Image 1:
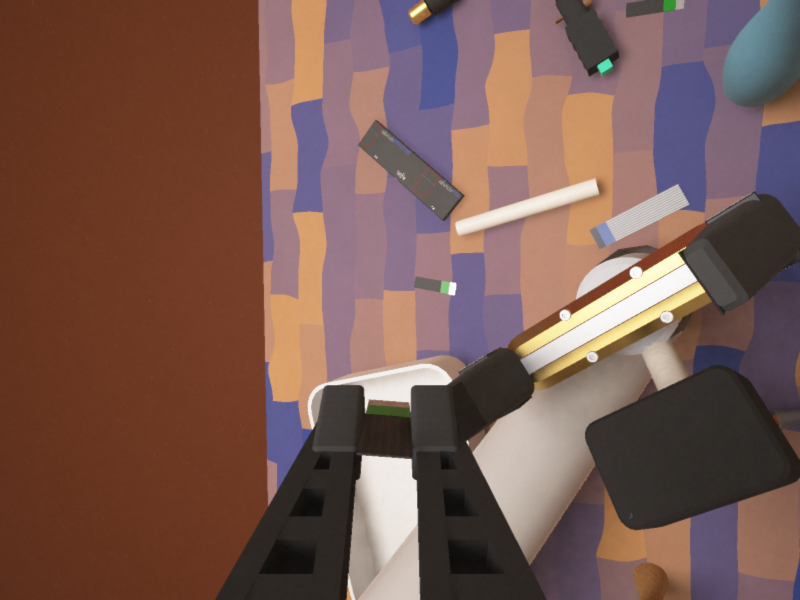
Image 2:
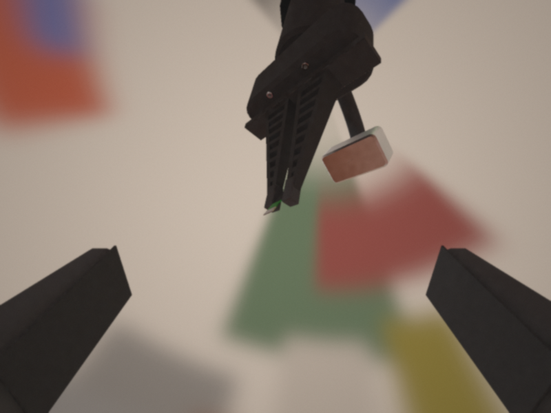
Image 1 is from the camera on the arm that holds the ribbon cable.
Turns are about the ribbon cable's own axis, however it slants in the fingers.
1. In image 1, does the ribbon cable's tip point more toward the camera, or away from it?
away
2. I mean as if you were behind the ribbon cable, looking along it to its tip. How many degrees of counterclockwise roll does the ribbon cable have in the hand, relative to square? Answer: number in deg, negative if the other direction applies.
-5
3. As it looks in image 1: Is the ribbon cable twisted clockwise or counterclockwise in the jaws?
clockwise
